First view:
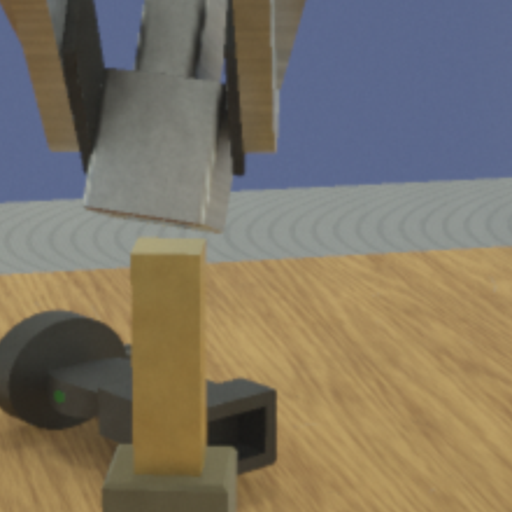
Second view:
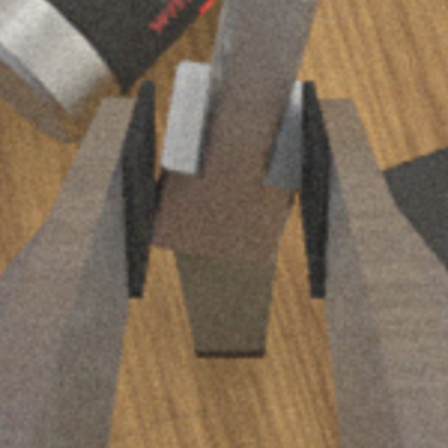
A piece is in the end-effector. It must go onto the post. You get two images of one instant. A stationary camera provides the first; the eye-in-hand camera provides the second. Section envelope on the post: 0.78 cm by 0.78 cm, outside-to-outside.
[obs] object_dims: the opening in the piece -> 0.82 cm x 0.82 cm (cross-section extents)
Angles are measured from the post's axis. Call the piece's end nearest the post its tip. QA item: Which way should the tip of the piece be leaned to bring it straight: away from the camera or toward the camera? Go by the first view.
The tip should be leaned 14° away from the camera.
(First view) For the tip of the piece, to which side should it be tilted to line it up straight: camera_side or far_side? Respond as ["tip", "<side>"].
["tip", "far_side"]
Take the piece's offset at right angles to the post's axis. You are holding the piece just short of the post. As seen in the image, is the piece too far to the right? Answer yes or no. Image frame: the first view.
No
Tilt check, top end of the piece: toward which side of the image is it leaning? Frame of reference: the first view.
Right
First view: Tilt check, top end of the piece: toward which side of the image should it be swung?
Left
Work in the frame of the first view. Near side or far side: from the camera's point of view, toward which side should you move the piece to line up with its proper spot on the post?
Far side
